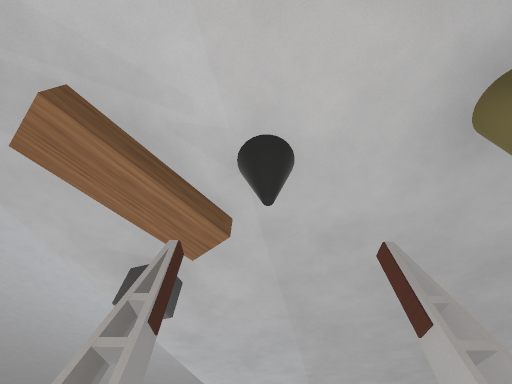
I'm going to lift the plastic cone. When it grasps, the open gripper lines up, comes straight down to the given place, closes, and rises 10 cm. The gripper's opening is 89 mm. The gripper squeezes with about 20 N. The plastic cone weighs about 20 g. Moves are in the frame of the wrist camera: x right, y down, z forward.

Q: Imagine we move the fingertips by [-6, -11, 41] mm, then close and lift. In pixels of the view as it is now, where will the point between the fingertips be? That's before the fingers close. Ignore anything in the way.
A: [263, 214]

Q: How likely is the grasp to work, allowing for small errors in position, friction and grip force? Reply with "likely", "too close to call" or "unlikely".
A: unlikely

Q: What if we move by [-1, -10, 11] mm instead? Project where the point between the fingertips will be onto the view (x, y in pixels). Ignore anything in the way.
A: [276, 223]

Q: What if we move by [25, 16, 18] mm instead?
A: [324, 269]

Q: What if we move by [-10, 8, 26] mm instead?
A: [258, 250]

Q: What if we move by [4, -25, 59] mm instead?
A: [277, 192]

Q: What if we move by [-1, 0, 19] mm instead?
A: [273, 239]

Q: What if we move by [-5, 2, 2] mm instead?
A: [268, 251]

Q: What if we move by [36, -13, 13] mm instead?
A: [348, 217]

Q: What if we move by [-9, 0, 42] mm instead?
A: [259, 231]
